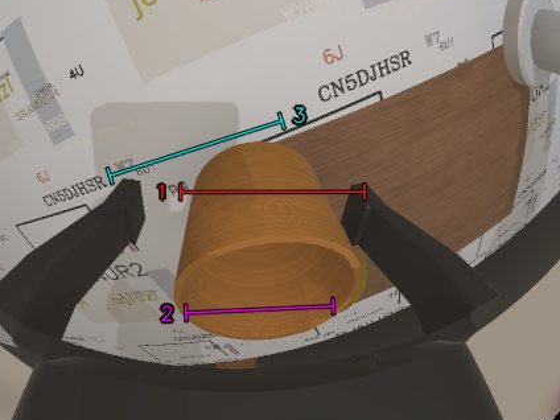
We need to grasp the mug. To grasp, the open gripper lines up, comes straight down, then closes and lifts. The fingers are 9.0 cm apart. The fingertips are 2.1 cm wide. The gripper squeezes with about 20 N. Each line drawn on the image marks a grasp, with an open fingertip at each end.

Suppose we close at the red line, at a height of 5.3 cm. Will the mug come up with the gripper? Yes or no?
No
